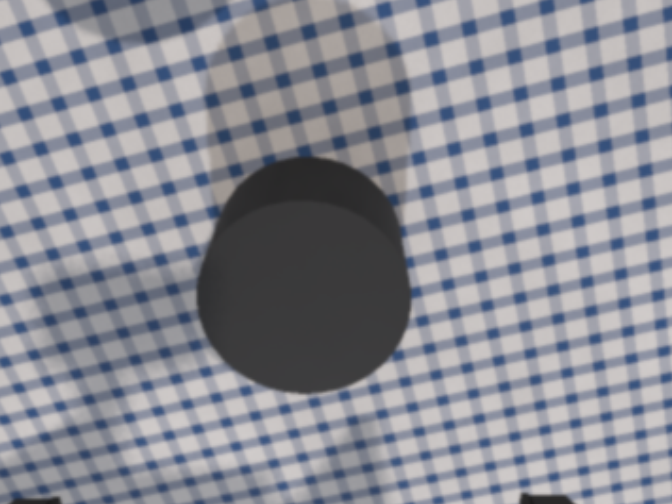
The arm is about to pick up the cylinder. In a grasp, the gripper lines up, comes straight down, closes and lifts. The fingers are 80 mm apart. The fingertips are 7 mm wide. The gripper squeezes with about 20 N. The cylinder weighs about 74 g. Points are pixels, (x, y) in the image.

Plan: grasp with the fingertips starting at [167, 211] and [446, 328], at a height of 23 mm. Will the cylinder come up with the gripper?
Yes
